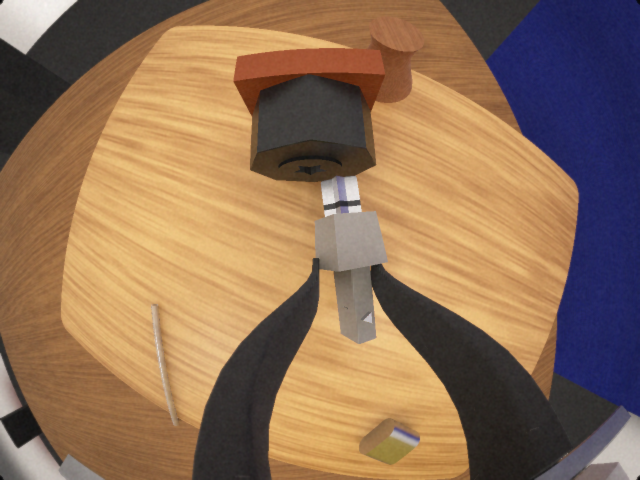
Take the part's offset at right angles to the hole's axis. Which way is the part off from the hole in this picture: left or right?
right

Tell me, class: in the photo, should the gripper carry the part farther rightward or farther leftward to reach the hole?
It should carry it farther leftward.

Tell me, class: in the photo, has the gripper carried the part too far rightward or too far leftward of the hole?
It has carried it too far rightward.

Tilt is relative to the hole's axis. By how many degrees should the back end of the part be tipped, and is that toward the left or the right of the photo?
4.9°, toward the left.

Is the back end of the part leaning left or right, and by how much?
Right, 4.9°

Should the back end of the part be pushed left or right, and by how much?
Left, 4.9°
